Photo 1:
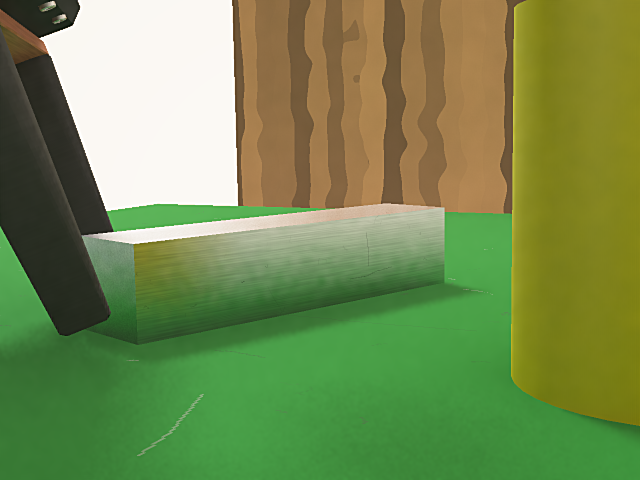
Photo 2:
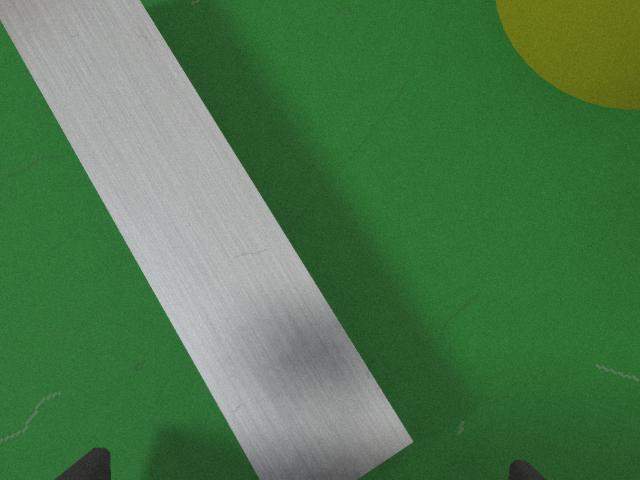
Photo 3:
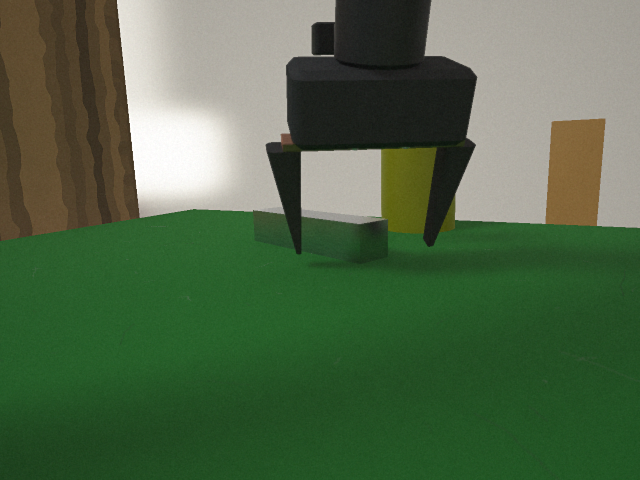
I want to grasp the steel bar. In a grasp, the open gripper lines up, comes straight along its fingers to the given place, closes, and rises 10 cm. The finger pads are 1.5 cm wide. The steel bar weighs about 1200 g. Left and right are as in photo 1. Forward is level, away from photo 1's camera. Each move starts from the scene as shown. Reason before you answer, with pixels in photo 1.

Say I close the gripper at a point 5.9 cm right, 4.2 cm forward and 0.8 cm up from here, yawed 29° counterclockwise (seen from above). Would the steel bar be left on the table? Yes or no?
Open fingertips: (209, 239) and (370, 265)
Their height above the table: 2.0 cm
Way in: clear.
The fingers overlap it by 1.5 cm from their tips.
Width at the pads: 3.4 cm
Once gripped, the pads press on it about 5° from head-on.
Weight: about 1200 g
Center of mass: (283, 261)
The pads can hold that.
Answer: No

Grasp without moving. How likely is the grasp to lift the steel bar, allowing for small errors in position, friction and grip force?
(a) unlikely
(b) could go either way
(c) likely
Open fingertips: (106, 270) and (87, 325)
Their height above the table: 1.3 cm
Way in: clear.
The fingers overlap it by 2.0 cm from their tips.
They meet a corner or a slope.
That's too steep for friction to hold.
Answer: a

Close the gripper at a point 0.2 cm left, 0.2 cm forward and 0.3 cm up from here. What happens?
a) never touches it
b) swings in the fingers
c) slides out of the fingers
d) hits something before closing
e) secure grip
Open fingertips: (101, 262) and (80, 313)
Their height above the table: 1.6 cm
Way in: clear.
The fingers overlap it by 1.6 cm from their tips.
They meet a corner or a slope.
That's too steep for friction to hold.
Answer: c

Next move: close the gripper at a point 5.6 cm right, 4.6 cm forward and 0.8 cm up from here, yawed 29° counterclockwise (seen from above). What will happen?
Open fingertips: (203, 238) and (361, 263)
Their height above the table: 2.0 cm
Way in: clear.
The fingers overlap it by 1.5 cm from their tips.
Width at the pads: 3.4 cm
Once gripped, the pads press on it head-on.
Weight: about 1200 g
Center of mass: (283, 261)
The pads can hold that.
Answer: It's held firmly, and lifts cleanly.
